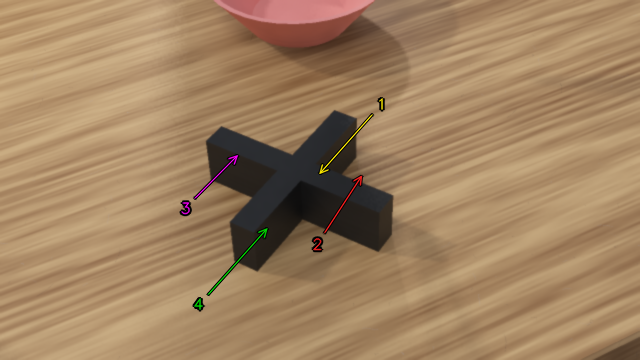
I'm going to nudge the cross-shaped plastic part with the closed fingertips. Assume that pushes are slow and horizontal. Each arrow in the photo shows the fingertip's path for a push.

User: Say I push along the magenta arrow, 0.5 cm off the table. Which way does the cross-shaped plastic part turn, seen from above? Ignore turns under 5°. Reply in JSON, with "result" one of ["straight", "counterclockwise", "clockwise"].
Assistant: {"result": "clockwise"}
